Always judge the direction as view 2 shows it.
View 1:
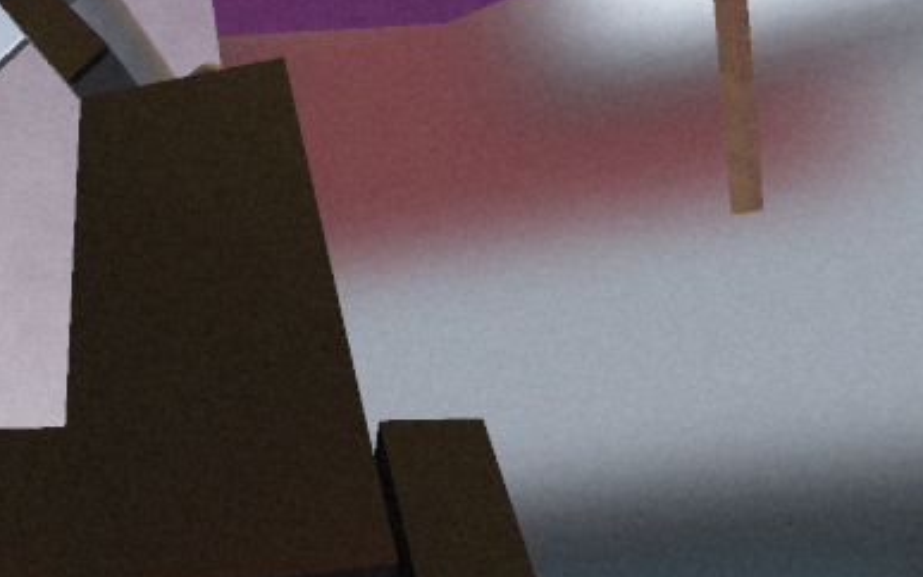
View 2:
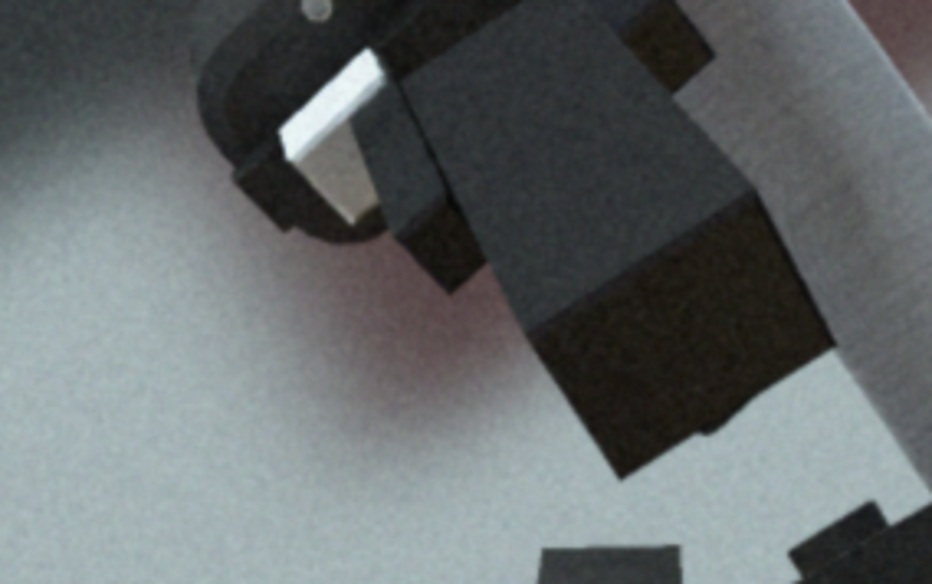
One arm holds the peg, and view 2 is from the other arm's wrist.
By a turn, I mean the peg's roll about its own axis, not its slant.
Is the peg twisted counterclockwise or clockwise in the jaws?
Clockwise
